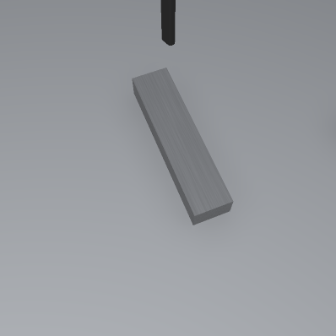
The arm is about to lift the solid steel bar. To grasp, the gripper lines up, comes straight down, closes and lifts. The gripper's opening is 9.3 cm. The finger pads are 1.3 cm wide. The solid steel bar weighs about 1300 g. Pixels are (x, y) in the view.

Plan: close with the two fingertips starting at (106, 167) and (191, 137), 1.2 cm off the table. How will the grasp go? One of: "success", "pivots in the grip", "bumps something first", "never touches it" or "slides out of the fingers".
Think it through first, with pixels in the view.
Way in: a finger hits the solid steel bar at (198, 134).
Answer: bumps something first
